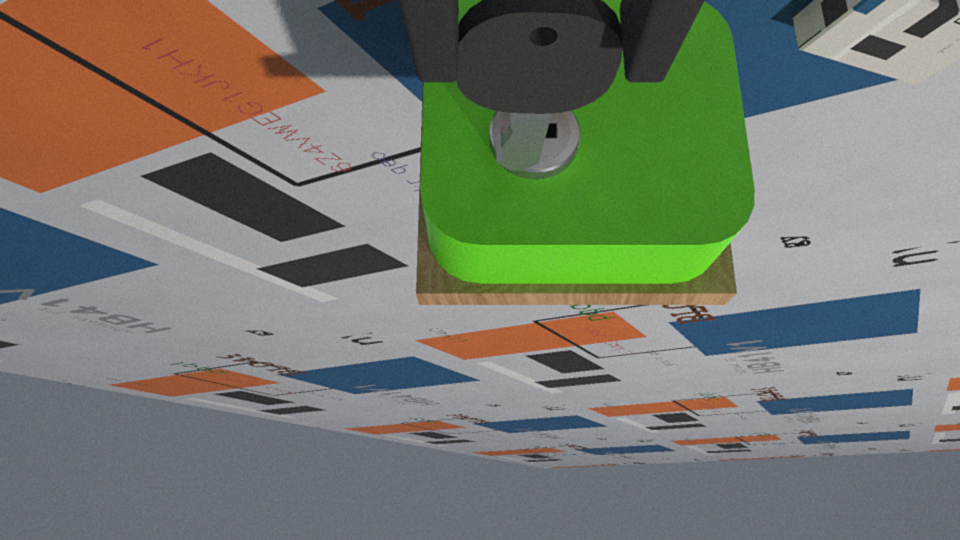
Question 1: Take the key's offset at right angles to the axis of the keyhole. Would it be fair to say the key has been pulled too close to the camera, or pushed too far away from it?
pulled
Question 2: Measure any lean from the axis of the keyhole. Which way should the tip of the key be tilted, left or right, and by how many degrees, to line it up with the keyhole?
Right, 2.8 degrees
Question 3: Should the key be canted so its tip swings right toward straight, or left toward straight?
Right
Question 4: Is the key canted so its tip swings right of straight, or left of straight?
Left
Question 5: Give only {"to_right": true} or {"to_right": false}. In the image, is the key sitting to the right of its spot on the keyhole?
{"to_right": false}
